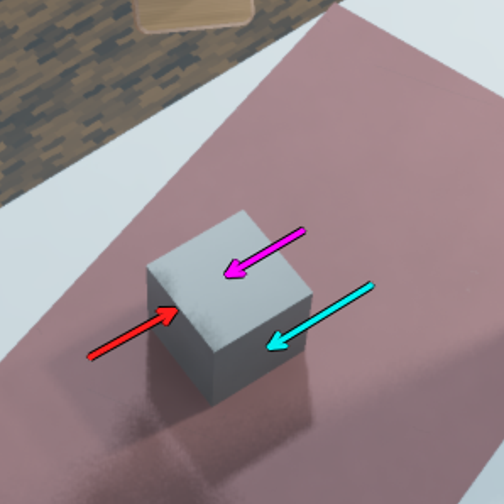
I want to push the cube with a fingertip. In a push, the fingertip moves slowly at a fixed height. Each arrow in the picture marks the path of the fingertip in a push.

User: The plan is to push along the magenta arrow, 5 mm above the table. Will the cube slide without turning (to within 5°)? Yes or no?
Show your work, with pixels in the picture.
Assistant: The push goes from [302, 230] to [227, 274].
In the picture, it goes mostly left.
The center of mass is at [227, 309]. Projected to the push's height, it's at [226, 332].
The push's line passes above the center of mass.
Pushing left, above the center of mass, turns it counterclockwise.
Answer: No
